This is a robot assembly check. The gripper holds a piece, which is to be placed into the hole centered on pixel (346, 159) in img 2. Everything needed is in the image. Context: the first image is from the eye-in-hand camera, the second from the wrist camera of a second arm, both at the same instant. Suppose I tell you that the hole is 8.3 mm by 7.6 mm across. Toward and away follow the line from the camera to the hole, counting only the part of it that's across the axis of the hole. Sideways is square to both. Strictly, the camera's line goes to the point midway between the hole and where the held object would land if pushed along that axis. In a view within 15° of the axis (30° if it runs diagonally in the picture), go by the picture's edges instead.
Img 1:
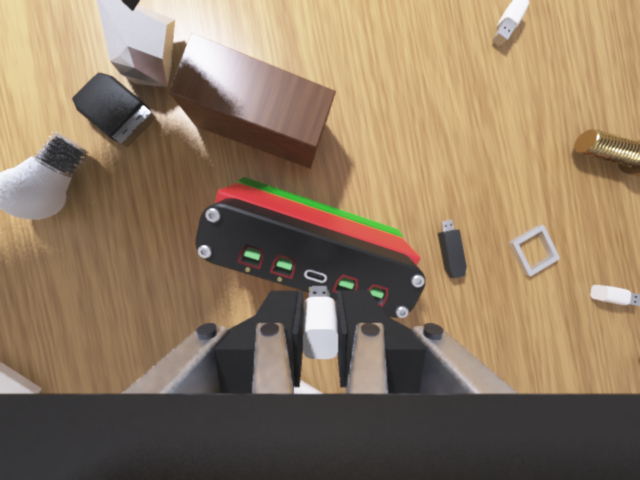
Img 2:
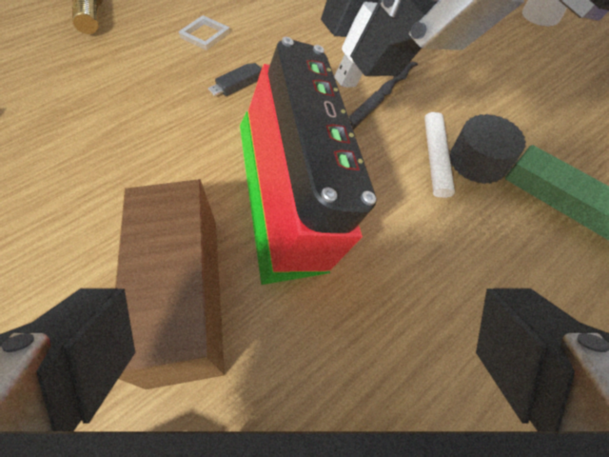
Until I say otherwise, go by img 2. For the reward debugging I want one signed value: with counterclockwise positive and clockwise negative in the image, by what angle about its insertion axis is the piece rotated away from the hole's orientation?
19°

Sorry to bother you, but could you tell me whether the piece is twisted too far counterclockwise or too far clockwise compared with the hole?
Counterclockwise

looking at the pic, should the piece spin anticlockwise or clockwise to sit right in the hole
clockwise

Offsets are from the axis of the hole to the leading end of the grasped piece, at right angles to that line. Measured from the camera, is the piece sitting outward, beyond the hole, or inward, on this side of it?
Outward

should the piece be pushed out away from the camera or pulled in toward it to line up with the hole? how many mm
pulled in toward the camera, 26 mm

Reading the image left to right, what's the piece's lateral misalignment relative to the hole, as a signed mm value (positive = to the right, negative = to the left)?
-17 mm

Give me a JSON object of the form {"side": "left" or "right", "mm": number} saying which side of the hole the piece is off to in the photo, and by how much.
{"side": "left", "mm": 17}
